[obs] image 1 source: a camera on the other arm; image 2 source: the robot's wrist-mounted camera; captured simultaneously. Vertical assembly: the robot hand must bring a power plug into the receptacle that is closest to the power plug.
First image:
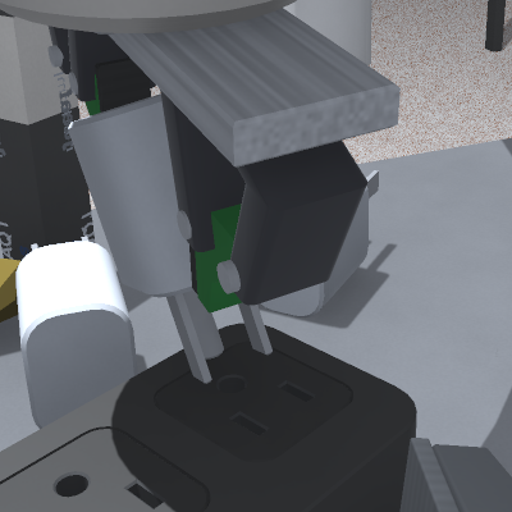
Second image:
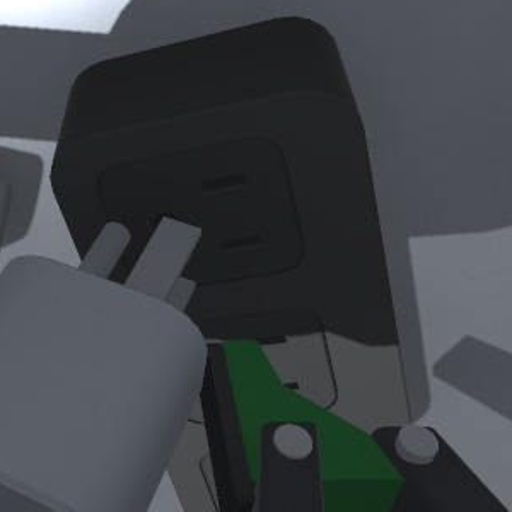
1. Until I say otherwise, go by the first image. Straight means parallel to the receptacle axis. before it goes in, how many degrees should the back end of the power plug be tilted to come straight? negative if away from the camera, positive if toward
+15°
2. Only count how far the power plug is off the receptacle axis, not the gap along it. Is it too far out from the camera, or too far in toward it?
Too far out from the camera, 6.3 mm.
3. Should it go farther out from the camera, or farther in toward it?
Farther in toward the camera, 6.3 mm.
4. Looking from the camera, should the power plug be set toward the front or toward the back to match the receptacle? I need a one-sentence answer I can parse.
It should be set toward the front.
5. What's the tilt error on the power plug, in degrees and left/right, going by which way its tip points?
15° right
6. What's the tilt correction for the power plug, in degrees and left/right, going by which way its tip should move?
15° left
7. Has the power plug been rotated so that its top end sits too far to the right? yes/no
no
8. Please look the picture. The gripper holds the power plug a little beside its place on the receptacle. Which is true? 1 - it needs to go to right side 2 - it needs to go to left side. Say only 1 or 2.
1
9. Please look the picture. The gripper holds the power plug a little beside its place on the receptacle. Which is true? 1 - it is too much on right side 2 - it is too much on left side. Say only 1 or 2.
2
